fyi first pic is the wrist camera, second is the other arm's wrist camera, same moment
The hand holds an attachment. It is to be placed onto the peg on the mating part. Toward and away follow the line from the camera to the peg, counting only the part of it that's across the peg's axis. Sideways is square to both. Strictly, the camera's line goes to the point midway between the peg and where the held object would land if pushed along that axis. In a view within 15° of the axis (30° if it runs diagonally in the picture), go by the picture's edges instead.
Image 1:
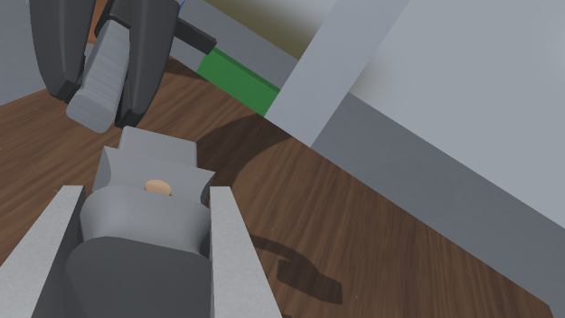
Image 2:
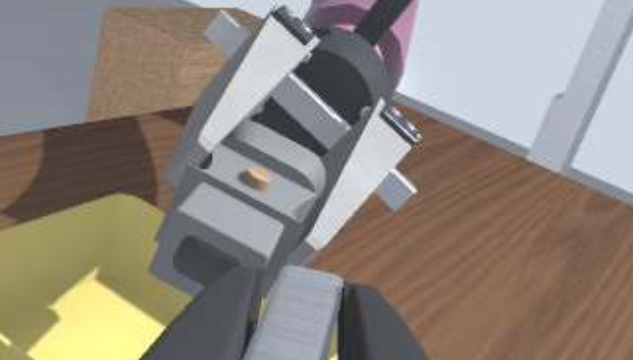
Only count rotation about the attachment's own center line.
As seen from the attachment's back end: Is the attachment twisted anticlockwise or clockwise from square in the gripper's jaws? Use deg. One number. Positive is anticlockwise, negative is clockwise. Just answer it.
-16

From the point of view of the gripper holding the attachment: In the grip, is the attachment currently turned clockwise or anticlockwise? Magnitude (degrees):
16 deg clockwise
